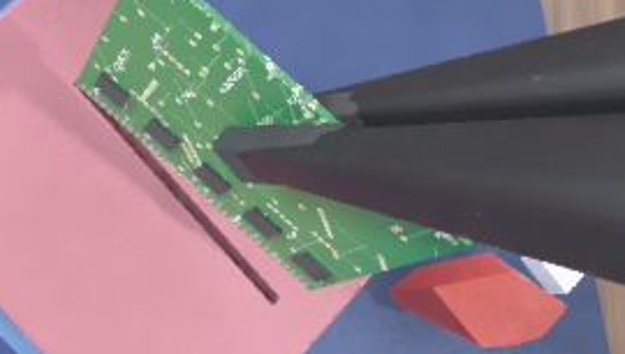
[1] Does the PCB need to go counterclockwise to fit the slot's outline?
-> No
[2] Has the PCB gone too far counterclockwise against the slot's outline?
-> Yes
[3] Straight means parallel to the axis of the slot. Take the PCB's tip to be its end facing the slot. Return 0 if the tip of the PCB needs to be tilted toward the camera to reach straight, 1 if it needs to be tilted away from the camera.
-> 0
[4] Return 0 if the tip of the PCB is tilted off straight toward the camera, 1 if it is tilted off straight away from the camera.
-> 1
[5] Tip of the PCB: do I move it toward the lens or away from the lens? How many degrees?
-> Toward the lens, 2°
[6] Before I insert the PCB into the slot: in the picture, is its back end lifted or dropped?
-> Lifted
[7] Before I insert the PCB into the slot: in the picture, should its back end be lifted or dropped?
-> Dropped
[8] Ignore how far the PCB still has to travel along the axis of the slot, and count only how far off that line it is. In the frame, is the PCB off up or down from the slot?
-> up
